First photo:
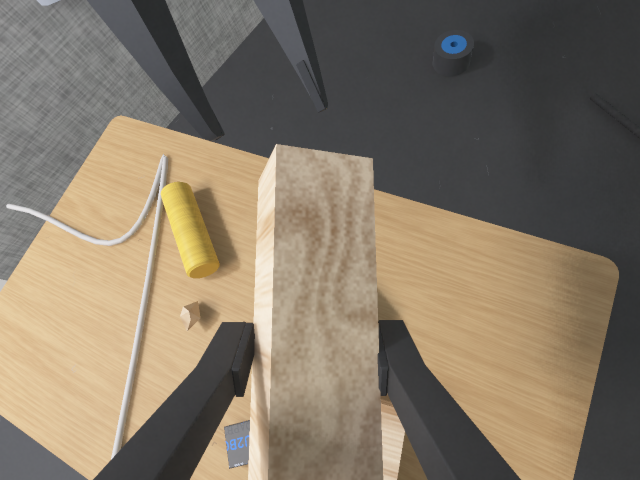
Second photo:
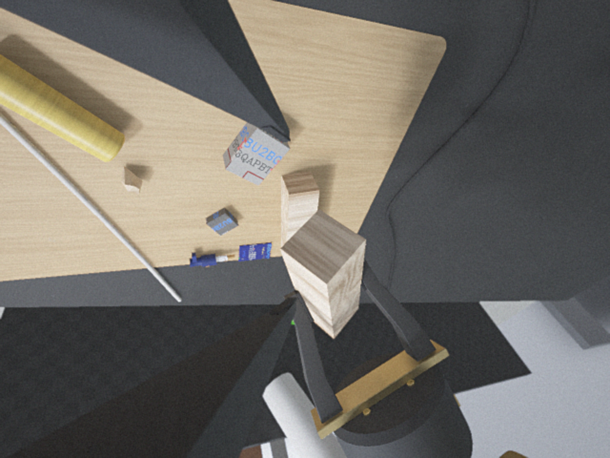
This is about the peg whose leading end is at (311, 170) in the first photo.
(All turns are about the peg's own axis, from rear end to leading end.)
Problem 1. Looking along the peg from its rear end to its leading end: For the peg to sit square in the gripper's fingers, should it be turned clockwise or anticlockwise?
anticlockwise

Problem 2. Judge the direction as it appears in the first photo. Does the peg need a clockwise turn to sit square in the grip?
no

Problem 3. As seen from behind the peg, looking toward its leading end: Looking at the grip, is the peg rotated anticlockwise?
no
